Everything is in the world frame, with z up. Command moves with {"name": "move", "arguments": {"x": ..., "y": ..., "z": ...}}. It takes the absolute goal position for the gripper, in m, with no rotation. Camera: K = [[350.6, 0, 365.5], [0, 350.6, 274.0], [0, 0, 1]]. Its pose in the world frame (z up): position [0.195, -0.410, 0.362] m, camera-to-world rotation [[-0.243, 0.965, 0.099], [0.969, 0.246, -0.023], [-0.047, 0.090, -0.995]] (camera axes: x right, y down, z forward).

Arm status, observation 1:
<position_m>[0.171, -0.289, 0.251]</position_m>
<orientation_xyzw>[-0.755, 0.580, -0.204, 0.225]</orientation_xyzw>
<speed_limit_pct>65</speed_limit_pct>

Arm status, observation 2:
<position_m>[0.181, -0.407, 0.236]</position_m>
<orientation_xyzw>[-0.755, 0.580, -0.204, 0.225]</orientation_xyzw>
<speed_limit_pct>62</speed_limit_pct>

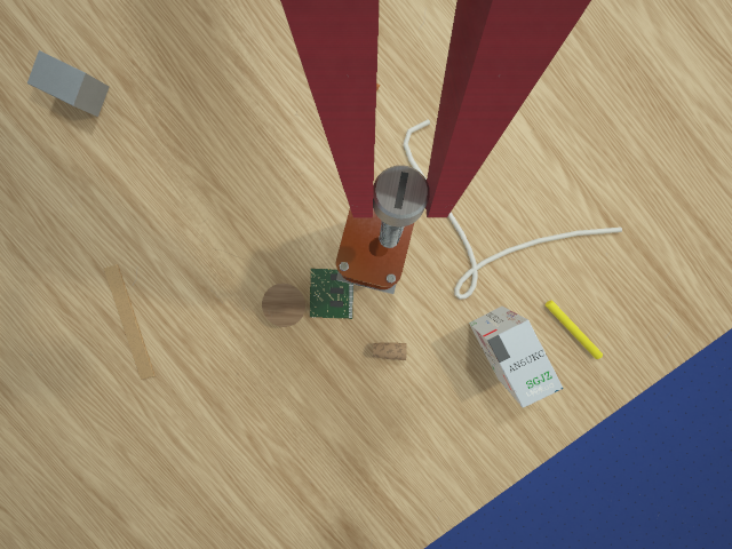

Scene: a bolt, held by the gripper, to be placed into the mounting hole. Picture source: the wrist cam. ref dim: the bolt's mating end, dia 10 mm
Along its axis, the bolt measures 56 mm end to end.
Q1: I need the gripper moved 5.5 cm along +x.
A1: {"name": "move", "arguments": {"x": 0.236, "y": -0.407, "z": 0.236}}
